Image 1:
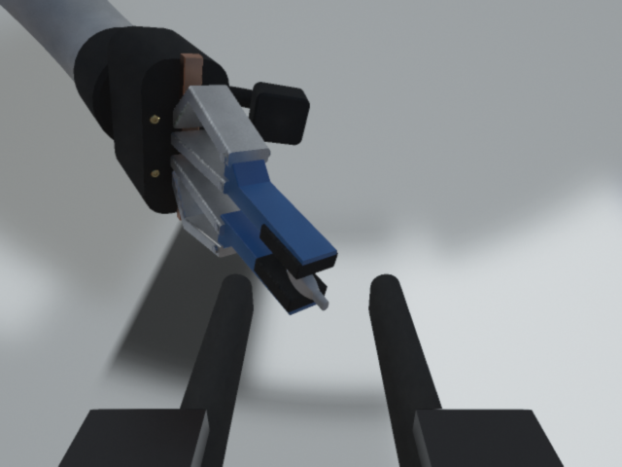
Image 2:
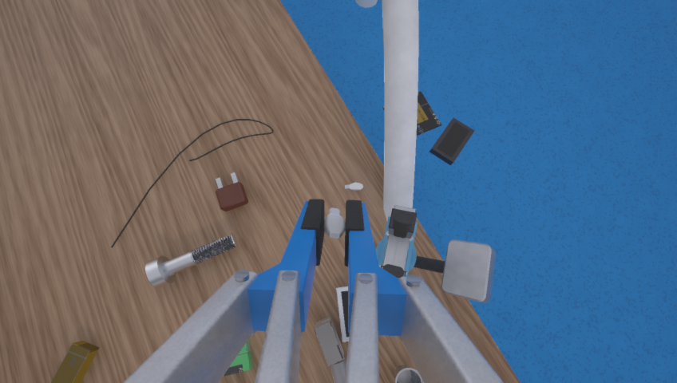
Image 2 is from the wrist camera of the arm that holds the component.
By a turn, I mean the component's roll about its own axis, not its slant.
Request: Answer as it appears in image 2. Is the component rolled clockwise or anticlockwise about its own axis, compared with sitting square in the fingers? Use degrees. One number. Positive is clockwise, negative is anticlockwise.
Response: +11

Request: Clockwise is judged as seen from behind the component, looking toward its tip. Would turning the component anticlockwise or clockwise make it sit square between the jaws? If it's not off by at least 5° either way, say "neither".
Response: Anticlockwise
